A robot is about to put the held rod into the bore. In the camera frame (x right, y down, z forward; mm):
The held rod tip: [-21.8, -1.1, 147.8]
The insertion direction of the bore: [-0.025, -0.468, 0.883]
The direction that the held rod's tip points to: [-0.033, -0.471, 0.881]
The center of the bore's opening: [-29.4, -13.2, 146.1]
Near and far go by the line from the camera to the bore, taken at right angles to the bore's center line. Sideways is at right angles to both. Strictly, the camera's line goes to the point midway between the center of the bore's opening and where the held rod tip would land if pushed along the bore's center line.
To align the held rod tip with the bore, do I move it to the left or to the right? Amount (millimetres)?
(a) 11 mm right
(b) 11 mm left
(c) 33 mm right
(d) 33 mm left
b
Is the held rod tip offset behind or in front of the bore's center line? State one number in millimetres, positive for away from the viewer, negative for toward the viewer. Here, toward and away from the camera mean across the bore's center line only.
8
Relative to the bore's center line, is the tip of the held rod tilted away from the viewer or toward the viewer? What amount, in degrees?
0.1 deg toward
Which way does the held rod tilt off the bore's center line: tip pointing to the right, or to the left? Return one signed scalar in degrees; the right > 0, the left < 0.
-0.5
